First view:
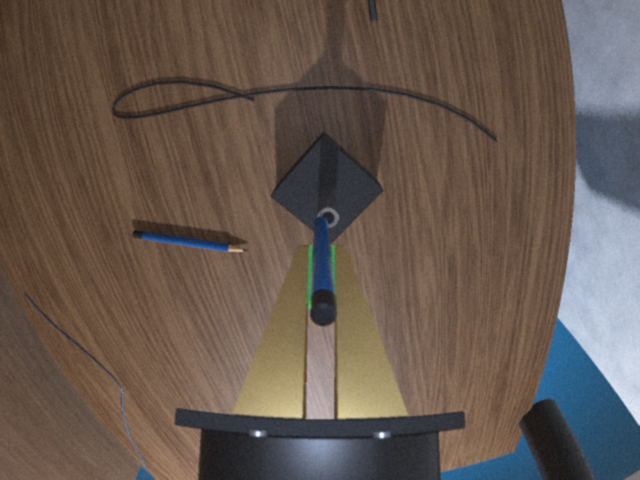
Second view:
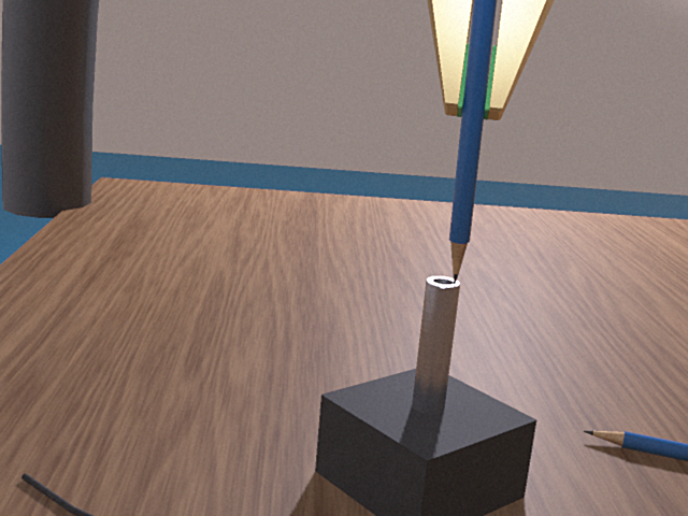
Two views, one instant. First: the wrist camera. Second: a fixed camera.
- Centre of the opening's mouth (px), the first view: [327, 217]
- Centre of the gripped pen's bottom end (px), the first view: [320, 215]
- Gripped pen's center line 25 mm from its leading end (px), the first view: [321, 227]
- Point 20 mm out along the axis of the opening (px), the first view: [328, 231]
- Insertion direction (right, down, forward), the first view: [0.01, -0.41, 0.91]
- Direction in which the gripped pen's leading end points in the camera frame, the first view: [-0.01, -0.31, 0.95]
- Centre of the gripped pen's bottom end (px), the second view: [454, 283]
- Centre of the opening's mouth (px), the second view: [443, 281]
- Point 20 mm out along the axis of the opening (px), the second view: [449, 227]
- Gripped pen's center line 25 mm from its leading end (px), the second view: [461, 217]
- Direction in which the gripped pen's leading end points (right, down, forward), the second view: [-0.05, 0.92, 0.39]
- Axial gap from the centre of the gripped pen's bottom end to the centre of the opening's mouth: 0.2 mm
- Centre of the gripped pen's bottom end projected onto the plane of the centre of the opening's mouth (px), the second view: [454, 284]
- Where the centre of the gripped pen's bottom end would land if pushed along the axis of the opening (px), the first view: [320, 215]
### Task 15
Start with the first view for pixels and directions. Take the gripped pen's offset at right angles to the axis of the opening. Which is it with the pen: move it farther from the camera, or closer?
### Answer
Move it farther from the camera, 1.7 mm.
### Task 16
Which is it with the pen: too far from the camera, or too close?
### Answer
Too close to the camera, 1.7 mm.
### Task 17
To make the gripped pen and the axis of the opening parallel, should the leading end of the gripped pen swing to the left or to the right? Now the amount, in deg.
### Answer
1° right
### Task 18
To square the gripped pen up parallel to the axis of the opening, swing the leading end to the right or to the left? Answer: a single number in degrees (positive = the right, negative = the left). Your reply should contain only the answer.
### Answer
1
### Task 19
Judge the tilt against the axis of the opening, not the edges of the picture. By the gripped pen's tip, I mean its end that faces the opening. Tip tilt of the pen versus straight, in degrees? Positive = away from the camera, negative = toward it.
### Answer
+6°
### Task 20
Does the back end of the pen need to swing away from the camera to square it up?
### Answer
Yes
